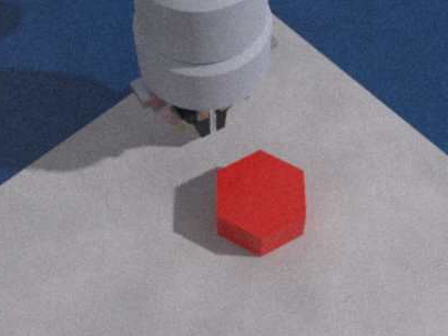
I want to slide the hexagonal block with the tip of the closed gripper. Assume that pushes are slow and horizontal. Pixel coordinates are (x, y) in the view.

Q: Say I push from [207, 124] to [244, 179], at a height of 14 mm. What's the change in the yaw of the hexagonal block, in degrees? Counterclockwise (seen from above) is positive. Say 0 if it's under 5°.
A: 0
